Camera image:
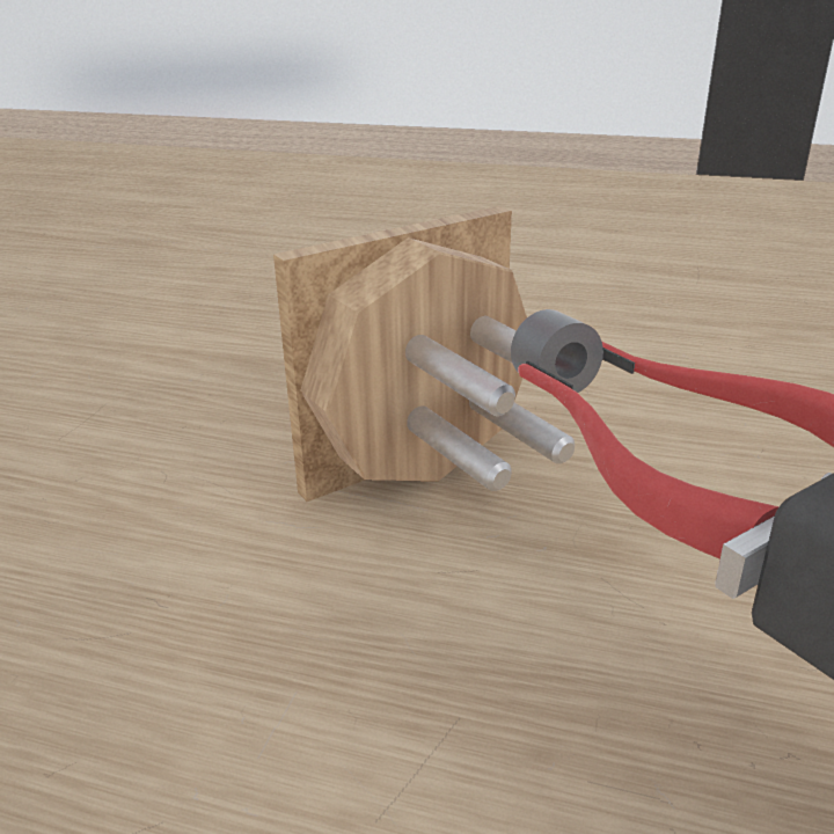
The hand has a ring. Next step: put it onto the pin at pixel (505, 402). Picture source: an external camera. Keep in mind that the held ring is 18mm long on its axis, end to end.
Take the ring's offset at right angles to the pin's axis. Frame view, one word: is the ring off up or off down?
up

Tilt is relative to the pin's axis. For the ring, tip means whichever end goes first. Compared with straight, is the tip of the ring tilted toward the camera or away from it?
The tip is tilted 10.6° away from the camera.

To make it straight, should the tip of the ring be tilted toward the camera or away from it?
The tip should be tilted 10.6° toward the camera.

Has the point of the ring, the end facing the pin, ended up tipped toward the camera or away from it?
Away from it
